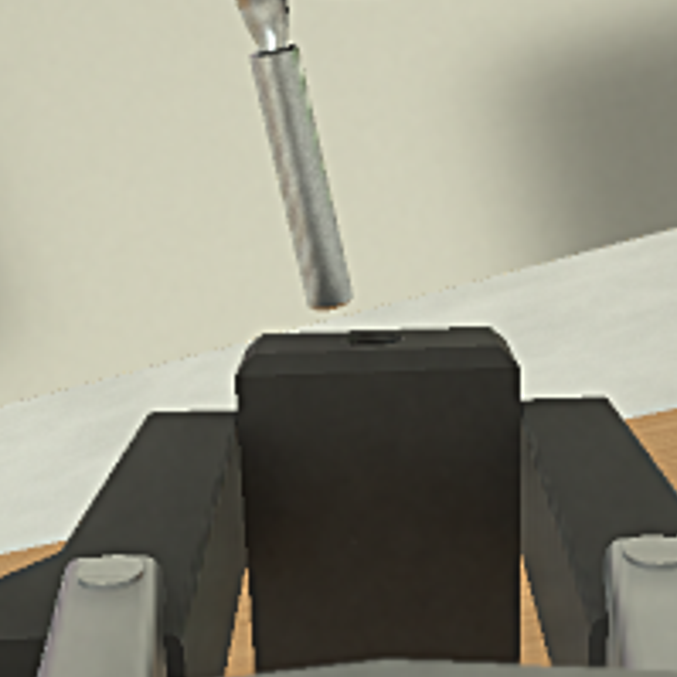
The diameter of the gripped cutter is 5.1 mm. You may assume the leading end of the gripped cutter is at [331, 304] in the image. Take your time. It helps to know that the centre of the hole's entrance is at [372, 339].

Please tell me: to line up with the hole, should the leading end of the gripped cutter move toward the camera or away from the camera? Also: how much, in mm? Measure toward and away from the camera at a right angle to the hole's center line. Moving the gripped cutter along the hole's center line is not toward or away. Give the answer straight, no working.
Toward, 9.8 mm

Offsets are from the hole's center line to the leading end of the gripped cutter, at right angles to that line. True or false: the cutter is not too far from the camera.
False

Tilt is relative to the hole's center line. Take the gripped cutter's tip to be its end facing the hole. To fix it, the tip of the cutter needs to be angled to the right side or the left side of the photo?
It needs to be angled to the left side.

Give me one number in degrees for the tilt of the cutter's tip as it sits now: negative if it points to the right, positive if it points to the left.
-9.8°

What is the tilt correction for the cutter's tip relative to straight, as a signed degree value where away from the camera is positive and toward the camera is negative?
-6.9°

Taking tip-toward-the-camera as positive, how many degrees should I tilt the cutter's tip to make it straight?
6.9 degrees
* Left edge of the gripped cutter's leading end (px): [313, 308]
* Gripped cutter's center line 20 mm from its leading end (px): [289, 120]
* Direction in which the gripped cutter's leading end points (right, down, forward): [0.19, 0.90, 0.39]
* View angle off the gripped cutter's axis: 73.9°
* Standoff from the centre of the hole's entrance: 2.0 mm
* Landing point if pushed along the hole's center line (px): [332, 323]
